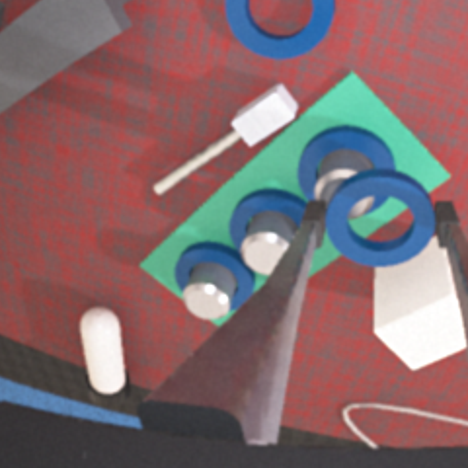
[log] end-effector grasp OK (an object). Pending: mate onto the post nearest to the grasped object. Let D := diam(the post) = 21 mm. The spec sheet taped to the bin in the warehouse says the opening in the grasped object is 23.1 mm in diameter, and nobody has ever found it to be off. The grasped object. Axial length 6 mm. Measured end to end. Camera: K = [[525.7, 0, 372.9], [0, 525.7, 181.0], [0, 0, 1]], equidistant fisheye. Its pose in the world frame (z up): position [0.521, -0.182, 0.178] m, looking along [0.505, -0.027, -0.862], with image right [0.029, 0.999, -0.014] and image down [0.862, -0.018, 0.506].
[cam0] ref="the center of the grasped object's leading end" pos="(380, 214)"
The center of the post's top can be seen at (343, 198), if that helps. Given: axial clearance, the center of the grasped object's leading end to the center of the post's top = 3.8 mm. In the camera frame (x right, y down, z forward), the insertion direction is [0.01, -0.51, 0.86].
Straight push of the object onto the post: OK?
No. Shift the object 13.0 mm left and 3.3 mm closer to the camera. Then push it straight on.
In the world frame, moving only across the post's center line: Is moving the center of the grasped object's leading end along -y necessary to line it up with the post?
Yes
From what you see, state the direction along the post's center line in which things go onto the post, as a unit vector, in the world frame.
[0.00, 0.00, -1.00]
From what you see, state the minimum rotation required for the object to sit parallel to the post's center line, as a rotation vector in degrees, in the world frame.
[0, 0, 0]
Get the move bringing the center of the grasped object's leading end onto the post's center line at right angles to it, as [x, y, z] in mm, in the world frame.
[-4.5, -12.7, 0.0]
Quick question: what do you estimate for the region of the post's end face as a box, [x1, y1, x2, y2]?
[319, 177, 368, 218]
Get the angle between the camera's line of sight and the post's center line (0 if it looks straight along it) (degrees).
33
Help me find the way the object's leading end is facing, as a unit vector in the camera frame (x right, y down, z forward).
[0.01, -0.51, 0.86]
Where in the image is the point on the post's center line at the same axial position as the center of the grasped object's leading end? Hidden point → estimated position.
(343, 204)
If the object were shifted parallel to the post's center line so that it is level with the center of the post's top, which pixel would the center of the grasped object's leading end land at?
(380, 208)
